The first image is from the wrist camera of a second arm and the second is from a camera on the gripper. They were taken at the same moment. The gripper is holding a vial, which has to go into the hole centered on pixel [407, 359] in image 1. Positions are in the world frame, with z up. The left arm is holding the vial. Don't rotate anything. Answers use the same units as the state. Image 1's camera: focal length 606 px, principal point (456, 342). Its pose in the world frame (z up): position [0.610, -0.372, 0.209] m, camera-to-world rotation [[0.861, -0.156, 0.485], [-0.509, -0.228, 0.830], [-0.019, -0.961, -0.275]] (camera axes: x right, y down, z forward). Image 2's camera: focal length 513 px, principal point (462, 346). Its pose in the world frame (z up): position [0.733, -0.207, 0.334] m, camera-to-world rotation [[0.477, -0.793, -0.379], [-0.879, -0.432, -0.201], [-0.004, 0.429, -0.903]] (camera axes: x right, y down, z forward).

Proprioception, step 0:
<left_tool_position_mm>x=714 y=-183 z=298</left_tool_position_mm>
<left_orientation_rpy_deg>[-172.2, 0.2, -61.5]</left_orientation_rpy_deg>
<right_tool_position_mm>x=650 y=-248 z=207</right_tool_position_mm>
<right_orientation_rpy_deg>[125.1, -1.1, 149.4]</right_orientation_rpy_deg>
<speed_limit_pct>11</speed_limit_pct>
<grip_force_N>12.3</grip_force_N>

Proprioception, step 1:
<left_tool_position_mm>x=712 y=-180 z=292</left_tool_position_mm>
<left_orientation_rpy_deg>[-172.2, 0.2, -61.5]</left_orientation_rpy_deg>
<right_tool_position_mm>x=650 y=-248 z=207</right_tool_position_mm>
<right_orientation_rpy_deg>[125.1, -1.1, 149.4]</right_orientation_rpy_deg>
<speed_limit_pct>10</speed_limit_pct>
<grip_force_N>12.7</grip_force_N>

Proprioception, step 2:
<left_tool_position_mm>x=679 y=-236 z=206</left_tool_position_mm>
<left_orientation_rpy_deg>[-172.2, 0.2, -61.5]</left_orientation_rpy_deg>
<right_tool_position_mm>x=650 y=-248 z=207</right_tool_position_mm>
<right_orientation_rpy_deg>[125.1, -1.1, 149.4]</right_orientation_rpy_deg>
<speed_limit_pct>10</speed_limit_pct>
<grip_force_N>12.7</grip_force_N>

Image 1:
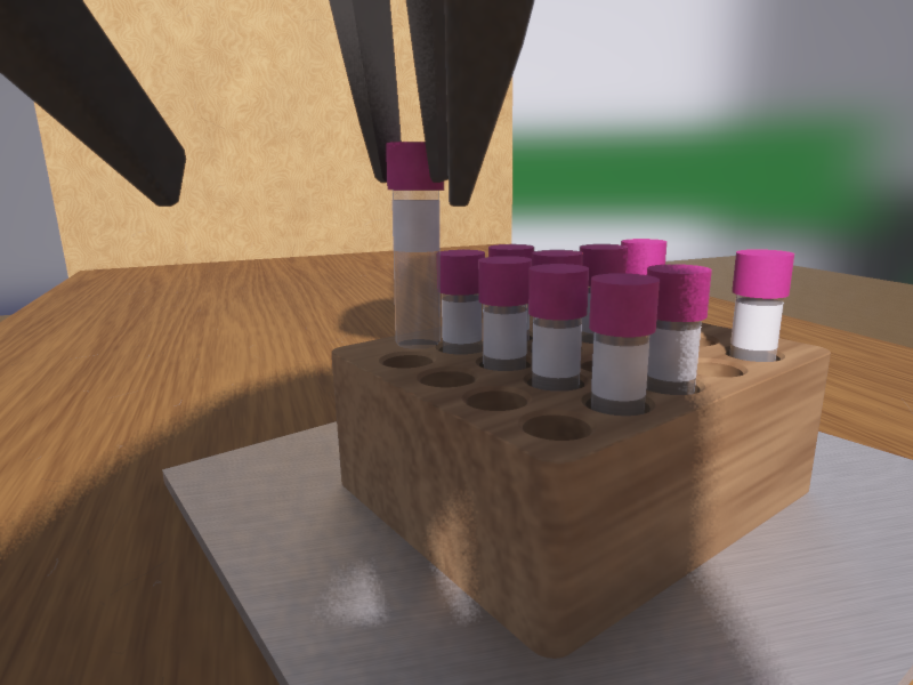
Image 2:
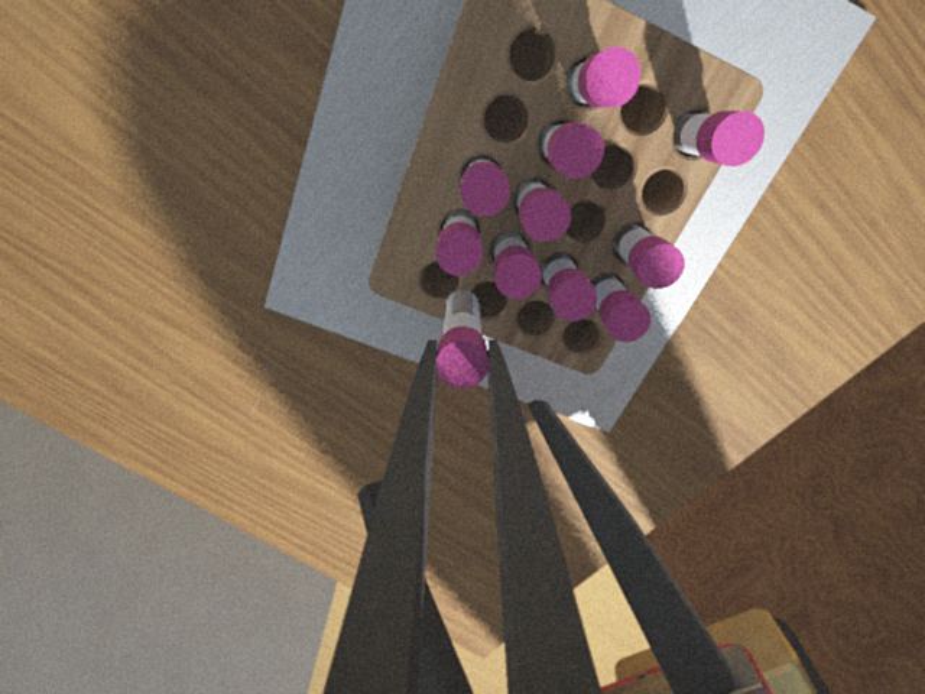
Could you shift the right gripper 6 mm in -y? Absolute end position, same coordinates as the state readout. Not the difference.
x=650 y=-254 z=207
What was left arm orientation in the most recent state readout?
[-172.2, 0.2, -61.5]
